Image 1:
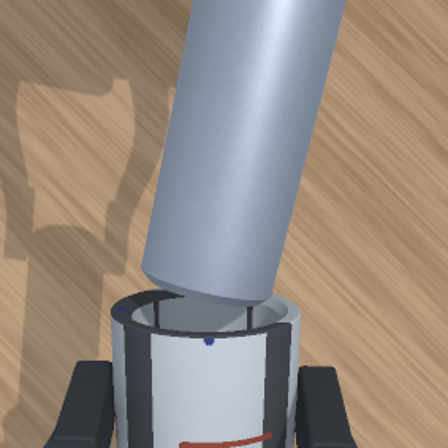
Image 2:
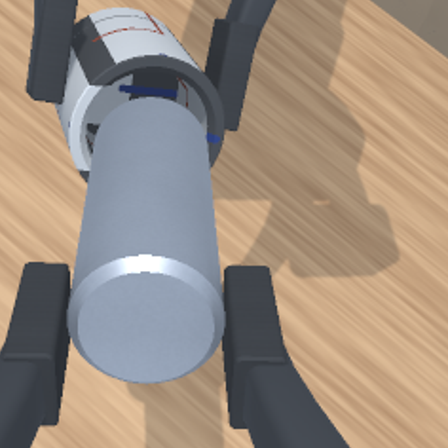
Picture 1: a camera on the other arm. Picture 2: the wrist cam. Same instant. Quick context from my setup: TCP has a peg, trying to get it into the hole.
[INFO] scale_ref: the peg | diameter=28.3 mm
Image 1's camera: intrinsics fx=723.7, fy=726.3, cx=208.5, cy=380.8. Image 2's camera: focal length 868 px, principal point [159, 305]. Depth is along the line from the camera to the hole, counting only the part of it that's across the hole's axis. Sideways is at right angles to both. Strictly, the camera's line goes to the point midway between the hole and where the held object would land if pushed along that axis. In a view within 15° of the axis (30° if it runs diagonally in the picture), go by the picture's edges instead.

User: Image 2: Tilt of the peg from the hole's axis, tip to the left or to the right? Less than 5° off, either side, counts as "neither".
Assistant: Right

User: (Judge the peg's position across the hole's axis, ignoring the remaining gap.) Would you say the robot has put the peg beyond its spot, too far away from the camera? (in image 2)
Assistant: Yes

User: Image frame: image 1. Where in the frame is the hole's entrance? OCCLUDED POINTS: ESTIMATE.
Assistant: [205, 307]

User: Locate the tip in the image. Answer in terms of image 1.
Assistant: [204, 290]

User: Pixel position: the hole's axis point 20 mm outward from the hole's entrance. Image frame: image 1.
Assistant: [206, 211]

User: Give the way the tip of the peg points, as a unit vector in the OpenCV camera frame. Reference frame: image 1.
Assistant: [-0.22, 0.93, 0.29]

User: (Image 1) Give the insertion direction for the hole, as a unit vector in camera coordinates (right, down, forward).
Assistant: [-0.01, 0.93, 0.36]

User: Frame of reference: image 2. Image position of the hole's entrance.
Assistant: [148, 134]

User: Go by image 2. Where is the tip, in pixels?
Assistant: [150, 148]

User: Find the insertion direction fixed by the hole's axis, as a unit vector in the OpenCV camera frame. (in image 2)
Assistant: [-0.22, -0.54, 0.81]

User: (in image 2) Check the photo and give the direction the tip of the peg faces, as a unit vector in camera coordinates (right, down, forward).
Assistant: [0.00, -0.57, 0.82]

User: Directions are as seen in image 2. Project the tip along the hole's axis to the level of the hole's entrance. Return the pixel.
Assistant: [148, 143]

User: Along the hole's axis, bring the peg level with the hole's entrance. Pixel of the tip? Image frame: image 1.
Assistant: [204, 304]

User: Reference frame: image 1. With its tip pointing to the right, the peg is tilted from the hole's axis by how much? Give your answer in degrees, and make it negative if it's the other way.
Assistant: -12

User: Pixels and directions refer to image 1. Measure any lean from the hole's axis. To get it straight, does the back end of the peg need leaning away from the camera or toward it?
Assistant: Toward the camera

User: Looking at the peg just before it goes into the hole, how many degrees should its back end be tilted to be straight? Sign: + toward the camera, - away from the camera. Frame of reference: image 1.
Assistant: +4°
